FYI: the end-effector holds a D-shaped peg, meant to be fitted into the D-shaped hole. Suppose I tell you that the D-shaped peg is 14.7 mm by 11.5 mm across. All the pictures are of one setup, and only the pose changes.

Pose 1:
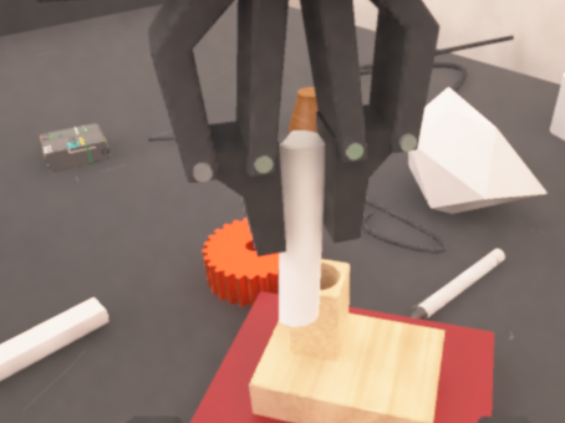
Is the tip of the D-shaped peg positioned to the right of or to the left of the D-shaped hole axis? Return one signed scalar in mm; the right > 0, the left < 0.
-8.2
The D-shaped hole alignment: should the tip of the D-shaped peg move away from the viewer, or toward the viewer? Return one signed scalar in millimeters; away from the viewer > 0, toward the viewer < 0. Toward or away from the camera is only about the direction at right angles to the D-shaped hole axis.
24.0
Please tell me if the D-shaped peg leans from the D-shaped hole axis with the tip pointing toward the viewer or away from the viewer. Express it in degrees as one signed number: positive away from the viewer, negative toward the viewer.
-6
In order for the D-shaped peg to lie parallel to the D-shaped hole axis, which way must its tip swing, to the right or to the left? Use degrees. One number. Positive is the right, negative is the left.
3
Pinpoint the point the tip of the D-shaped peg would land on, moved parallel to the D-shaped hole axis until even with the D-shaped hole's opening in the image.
(296, 322)
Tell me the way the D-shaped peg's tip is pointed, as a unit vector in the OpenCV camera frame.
[-0.05, 0.87, 0.49]
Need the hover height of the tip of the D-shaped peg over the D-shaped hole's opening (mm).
4.2 mm

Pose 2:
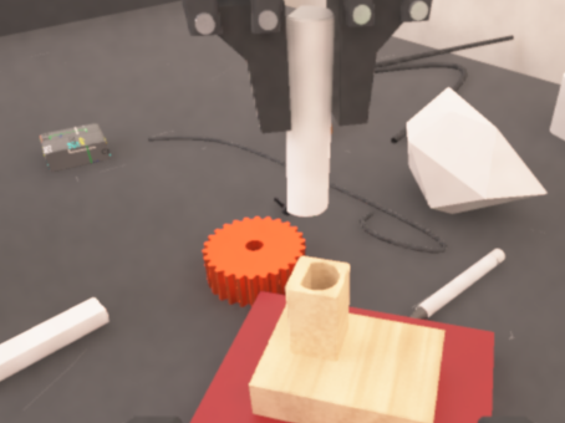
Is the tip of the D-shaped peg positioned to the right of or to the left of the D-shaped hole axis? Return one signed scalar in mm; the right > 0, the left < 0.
-3.7
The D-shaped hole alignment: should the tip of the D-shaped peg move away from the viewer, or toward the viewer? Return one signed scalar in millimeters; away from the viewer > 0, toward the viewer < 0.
4.0
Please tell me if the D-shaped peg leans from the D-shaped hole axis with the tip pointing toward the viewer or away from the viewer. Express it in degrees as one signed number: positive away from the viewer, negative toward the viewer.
0
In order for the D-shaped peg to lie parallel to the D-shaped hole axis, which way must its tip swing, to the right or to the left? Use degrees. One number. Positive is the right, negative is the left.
2
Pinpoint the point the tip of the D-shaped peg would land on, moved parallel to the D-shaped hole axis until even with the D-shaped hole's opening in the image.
(308, 282)
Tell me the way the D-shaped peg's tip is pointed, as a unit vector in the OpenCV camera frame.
[-0.04, 0.81, 0.59]
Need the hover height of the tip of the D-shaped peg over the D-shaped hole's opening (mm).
34.1 mm

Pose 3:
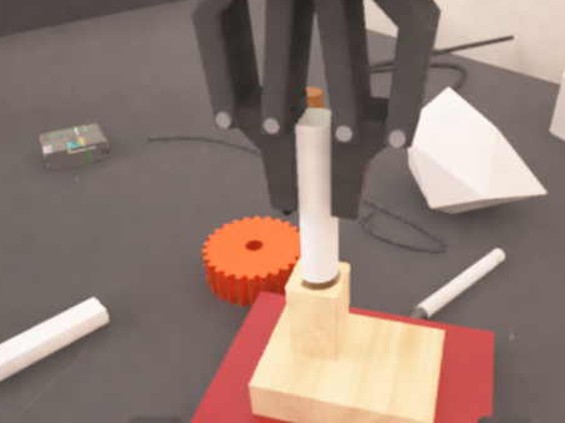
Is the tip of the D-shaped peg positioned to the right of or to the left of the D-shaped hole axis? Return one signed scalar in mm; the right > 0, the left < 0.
0.0
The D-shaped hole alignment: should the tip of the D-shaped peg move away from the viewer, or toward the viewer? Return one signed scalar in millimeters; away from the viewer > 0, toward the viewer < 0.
0.0
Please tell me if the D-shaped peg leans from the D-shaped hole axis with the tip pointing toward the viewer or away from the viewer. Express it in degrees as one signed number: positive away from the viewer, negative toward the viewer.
0
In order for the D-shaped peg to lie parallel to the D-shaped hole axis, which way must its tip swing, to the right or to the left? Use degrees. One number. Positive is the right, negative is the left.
0
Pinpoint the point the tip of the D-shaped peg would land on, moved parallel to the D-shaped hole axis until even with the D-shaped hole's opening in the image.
(318, 275)
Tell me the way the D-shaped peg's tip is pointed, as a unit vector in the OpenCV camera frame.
[0.01, 0.81, 0.59]
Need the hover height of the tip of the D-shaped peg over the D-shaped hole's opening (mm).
2.3 mm

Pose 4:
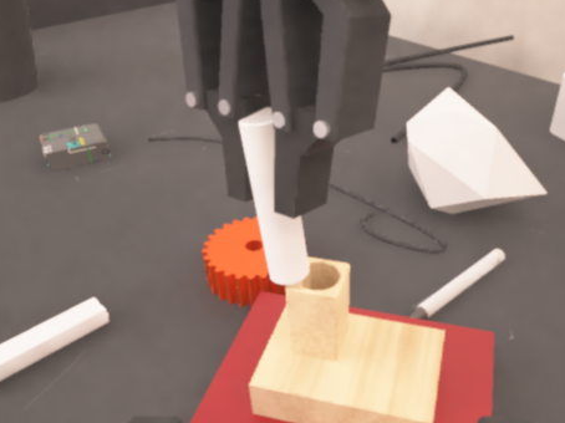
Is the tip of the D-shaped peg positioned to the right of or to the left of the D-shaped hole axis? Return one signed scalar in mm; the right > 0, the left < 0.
-10.6
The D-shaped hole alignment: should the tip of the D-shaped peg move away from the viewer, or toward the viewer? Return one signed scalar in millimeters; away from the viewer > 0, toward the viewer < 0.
0.2
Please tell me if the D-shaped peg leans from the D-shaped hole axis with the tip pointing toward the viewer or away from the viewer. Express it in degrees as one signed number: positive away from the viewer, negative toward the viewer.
-5
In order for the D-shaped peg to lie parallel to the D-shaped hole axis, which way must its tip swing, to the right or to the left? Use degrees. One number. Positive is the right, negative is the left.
-5
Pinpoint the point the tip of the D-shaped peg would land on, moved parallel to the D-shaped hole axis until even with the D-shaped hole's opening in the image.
(289, 277)
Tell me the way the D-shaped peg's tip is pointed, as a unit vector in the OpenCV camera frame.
[0.11, 0.84, 0.53]
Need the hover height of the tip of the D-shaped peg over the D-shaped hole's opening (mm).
1.8 mm

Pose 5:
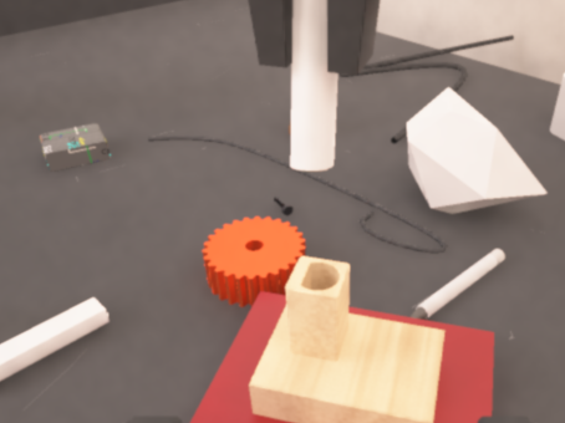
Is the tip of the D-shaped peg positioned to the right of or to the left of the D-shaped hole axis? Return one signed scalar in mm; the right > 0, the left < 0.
-1.7
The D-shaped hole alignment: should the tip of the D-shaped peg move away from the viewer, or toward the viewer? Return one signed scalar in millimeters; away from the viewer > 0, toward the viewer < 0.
4.9
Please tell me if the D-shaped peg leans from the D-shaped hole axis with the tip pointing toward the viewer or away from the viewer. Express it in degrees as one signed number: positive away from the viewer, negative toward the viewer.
-11
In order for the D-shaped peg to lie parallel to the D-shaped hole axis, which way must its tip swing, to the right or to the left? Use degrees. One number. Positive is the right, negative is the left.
3
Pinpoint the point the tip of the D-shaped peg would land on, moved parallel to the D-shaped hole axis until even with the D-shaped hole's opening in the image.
(313, 284)
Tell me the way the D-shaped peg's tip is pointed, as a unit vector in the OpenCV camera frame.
[-0.04, 0.91, 0.42]
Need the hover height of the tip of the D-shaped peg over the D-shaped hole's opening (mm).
49.6 mm

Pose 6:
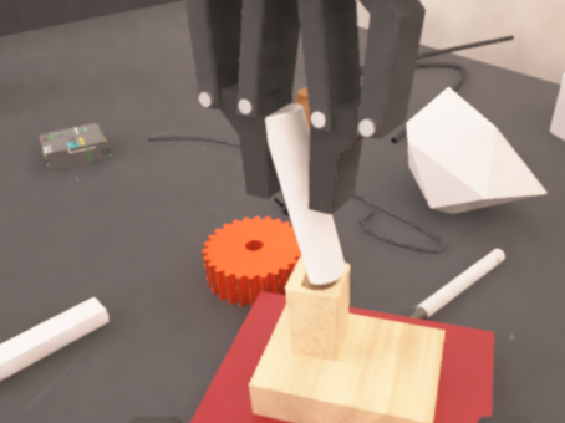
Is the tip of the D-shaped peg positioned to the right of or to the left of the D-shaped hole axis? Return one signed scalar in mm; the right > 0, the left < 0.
3.0
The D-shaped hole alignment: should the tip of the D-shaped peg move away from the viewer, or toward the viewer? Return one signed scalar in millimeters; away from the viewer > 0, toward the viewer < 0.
3.8
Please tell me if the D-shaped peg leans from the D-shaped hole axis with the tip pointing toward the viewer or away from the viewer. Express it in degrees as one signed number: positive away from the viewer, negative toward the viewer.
-12
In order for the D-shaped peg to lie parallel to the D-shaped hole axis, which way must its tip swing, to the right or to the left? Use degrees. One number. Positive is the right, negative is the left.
-13
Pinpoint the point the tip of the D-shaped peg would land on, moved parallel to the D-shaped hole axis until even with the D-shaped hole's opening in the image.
(326, 282)
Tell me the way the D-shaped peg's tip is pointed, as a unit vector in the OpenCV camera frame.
[0.24, 0.88, 0.41]
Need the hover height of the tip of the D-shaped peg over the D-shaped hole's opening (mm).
3.9 mm

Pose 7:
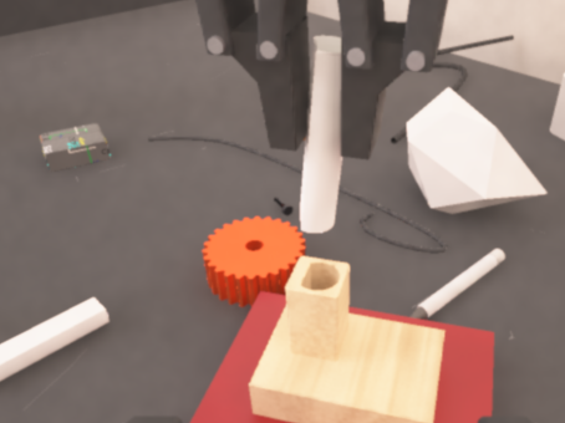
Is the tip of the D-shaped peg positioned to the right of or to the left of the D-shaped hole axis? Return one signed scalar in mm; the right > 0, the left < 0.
-1.4
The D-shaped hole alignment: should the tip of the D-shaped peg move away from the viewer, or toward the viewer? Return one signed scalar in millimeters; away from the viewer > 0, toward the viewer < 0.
0.9
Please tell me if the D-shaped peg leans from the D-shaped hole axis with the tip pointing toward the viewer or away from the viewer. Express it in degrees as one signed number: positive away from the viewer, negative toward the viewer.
1
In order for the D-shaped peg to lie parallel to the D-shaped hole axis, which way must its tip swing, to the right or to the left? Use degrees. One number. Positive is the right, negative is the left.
6
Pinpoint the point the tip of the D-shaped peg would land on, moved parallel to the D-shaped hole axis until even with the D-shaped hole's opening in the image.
(314, 277)
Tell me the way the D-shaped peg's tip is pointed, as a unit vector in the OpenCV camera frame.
[-0.10, 0.79, 0.60]
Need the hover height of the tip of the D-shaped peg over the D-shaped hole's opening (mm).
25.4 mm

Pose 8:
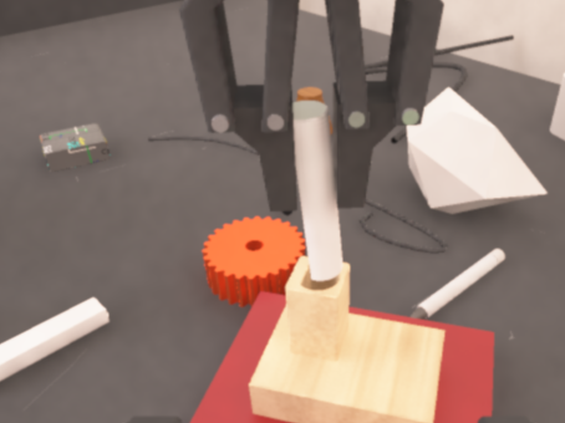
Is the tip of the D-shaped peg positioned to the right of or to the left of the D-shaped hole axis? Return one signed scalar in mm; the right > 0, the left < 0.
1.6
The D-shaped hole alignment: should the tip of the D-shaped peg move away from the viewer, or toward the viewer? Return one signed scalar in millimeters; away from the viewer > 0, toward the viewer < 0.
3.8
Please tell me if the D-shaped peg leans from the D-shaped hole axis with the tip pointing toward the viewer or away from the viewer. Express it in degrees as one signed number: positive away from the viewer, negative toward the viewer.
1
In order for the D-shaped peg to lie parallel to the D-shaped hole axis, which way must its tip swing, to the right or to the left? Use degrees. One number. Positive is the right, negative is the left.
-4
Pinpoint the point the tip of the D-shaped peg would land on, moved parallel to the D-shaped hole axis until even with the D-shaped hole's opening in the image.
(322, 282)
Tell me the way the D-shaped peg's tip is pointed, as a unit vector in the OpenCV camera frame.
[0.08, 0.80, 0.60]
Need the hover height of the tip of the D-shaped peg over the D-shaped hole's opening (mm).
6.7 mm
